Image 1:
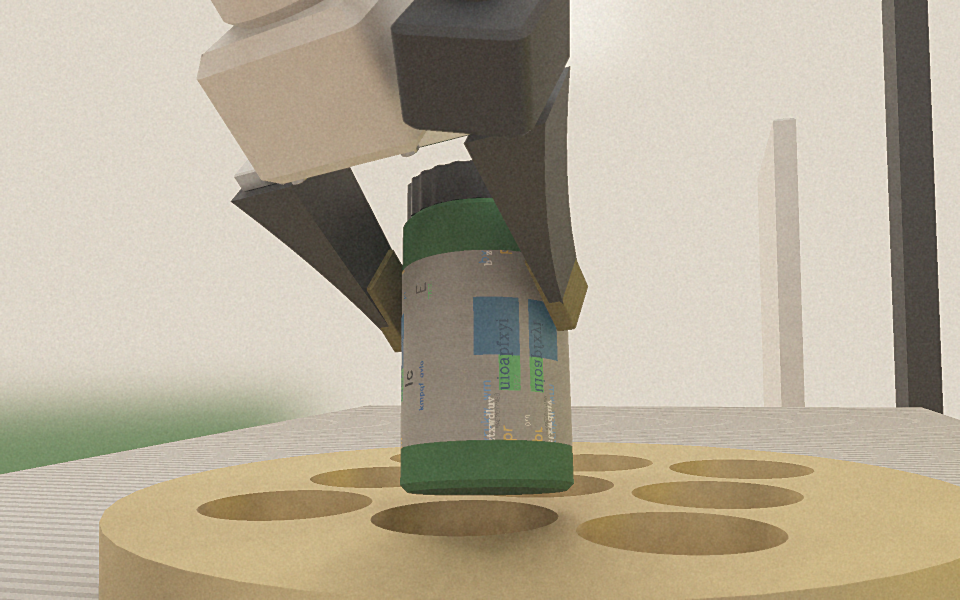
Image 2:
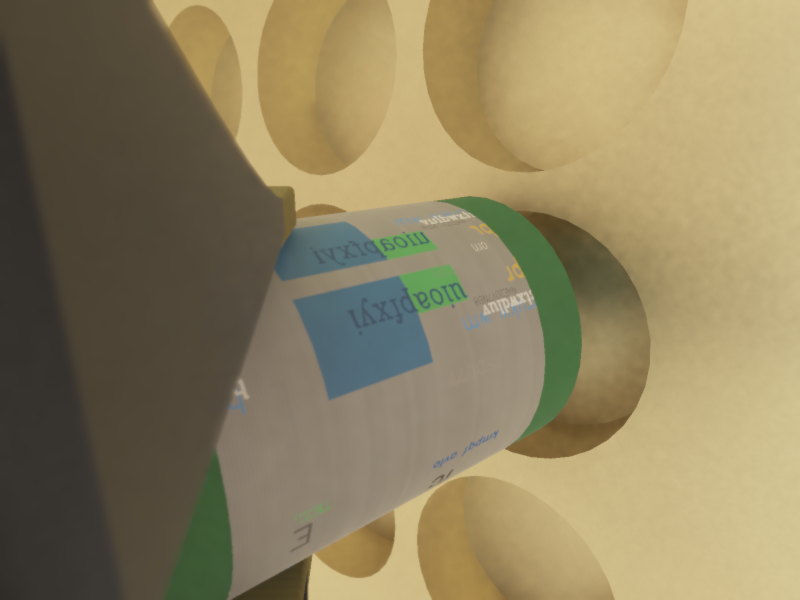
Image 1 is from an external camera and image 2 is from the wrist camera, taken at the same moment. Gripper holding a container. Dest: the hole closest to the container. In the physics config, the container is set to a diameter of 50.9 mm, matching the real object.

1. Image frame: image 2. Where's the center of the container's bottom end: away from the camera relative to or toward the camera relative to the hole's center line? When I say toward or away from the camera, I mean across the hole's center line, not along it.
away

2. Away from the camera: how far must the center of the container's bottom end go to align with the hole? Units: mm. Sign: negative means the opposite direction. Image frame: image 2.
-2.4

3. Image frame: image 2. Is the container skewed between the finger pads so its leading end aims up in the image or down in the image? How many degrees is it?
0.0°

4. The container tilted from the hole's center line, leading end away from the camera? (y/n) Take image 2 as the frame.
no

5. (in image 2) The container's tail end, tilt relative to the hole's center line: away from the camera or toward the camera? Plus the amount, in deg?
12.2° away

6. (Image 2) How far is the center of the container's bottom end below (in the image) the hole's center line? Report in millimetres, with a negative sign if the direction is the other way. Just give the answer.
-6.8
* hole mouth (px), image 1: [464, 516]
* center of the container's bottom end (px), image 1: [487, 491]
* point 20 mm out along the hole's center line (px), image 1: [463, 446]
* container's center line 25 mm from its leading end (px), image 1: [485, 406]
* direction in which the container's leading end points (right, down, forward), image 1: [0.01, 0.97, -0.26]
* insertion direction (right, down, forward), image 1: [0.01, 1.00, -0.05]
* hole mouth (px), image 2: [518, 337]
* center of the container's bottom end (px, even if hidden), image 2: [481, 316]
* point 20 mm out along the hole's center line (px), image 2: [467, 359]
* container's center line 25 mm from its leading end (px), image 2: [388, 346]
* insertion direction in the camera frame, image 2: [0.65, -0.16, 0.75]
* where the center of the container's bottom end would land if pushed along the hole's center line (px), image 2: [497, 311]
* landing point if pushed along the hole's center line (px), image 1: [487, 514]
